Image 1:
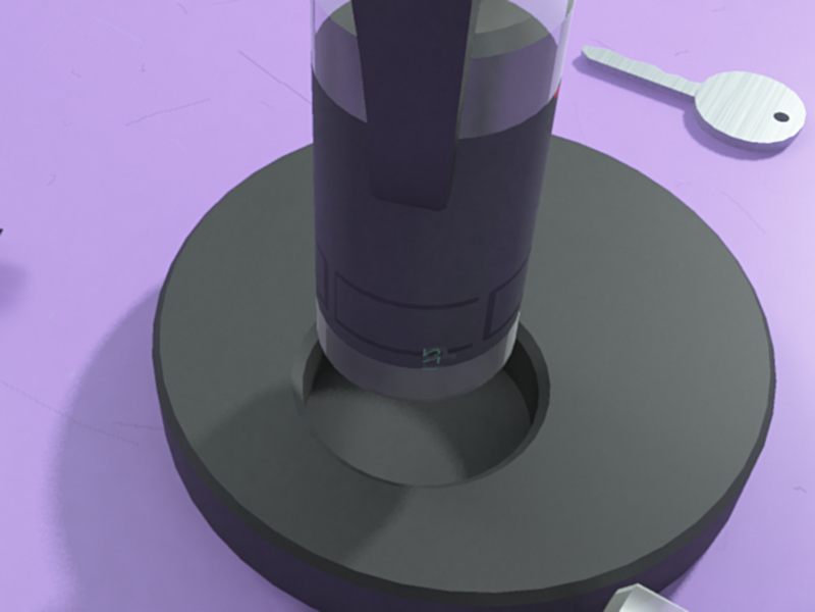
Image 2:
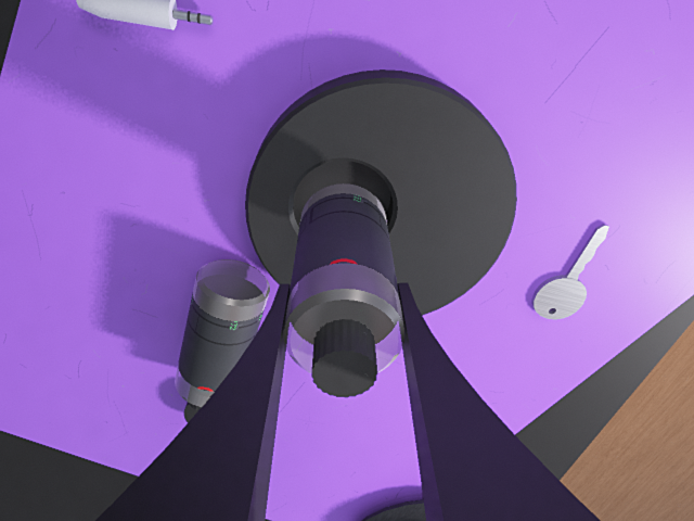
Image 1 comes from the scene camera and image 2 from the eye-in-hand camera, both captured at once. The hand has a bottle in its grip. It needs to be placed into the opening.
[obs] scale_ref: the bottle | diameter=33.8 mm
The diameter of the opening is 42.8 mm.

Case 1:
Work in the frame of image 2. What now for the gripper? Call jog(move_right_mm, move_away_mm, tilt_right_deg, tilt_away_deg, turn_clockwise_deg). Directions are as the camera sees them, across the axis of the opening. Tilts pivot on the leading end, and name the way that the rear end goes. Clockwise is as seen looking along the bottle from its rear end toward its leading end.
jog(-0.1, 1.7, 0, 0, 0)
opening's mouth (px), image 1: (421, 377)
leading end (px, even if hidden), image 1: (415, 329)
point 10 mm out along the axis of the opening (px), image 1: (424, 342)
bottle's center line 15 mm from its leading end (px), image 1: (420, 269)
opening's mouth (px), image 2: (343, 210)
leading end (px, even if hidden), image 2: (343, 220)
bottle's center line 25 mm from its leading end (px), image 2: (343, 253)
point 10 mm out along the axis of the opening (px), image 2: (343, 221)
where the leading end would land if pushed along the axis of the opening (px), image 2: (343, 206)
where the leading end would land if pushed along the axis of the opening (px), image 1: (412, 375)
